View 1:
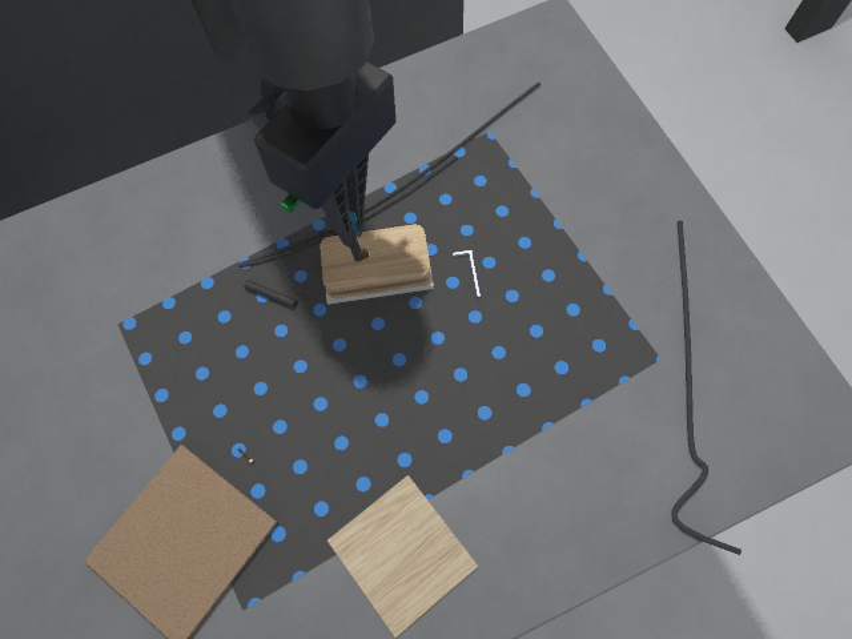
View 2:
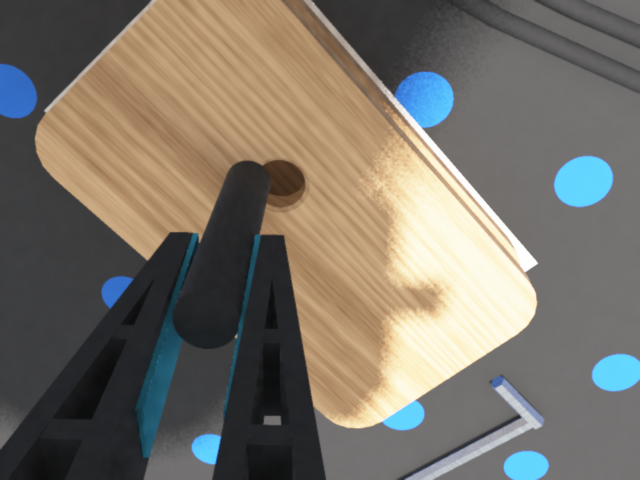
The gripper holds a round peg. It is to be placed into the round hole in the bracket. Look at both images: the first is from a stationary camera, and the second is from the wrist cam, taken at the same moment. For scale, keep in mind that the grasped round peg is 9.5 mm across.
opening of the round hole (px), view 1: (363,253)
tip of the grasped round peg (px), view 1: (358,257)
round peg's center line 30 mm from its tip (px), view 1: (352,240)
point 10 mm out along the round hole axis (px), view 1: (361,248)
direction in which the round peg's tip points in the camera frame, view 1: [0.11, 0.45, 0.89]
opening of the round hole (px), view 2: (279,185)
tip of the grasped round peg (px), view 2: (248,181)
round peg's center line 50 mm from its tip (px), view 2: (213,295)
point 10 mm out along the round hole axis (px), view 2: (276,205)
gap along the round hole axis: 0.5 mm
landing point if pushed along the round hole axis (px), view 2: (248,180)
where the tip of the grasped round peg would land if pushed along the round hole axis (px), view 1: (358,258)
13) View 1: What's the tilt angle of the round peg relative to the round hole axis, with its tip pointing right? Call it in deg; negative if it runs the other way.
3
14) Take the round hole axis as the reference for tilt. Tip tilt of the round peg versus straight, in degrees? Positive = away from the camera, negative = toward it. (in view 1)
-3°
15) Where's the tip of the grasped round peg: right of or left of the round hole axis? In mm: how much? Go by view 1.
left, 5.6 mm
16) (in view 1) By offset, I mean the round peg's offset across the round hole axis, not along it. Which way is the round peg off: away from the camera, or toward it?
toward
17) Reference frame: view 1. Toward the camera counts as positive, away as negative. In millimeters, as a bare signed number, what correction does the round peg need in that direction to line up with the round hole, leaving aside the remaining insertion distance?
-3.5
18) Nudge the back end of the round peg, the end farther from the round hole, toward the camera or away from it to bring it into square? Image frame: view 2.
Away from it
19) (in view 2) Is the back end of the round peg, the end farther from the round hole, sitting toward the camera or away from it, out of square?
Toward the camera
